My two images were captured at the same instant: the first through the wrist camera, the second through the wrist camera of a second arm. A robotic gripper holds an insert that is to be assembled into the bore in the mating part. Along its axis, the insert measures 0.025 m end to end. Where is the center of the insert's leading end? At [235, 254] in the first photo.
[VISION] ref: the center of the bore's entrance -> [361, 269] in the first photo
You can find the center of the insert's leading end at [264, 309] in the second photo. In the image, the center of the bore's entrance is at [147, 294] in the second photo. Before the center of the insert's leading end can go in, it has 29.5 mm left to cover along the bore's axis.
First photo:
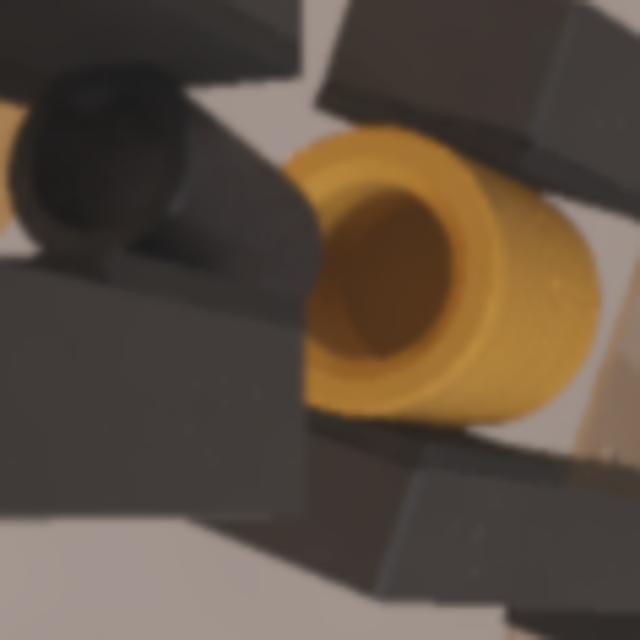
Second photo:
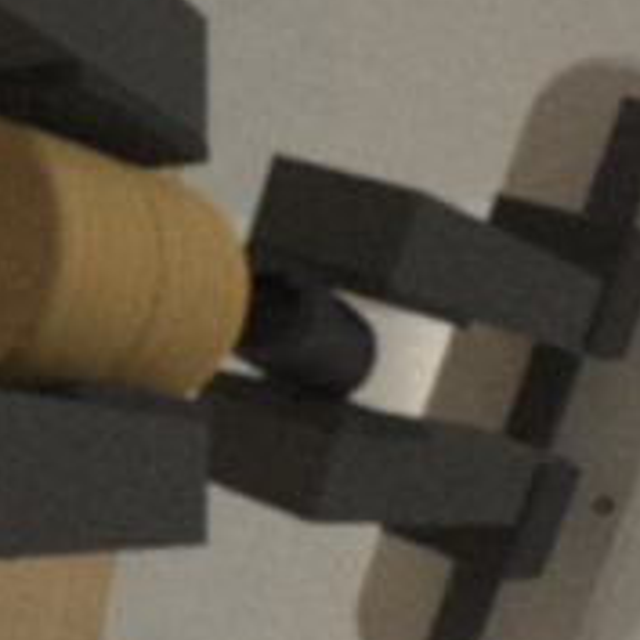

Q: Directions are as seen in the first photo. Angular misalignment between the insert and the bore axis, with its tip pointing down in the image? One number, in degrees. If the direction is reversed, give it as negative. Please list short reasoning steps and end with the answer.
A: Tip at [235, 254]
20 mm back along its center line: [128, 180]
If it were straight, that would be at [125, 225]
The difference has a component of 43.3 px up in the image
At about 14.2 px/mm, that's 43.3 / 14.2 = 3.0 mm
Its tail end leans asin(3.0 / 20) = 9° that way, so its tip points down in the image
Final answer: 9
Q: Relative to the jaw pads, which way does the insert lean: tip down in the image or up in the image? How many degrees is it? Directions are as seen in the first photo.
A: Down, 9 degrees
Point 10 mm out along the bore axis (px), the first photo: [322, 258]
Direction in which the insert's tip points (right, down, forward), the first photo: [0.44, 0.15, 0.88]
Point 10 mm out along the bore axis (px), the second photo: [189, 304]
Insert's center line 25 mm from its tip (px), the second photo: [329, 354]
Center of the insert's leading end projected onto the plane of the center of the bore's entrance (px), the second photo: [152, 280]
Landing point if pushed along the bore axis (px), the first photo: [361, 289]
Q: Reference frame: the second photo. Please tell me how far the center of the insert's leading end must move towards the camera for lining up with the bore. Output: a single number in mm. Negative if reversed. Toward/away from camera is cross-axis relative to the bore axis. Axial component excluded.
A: -0.1
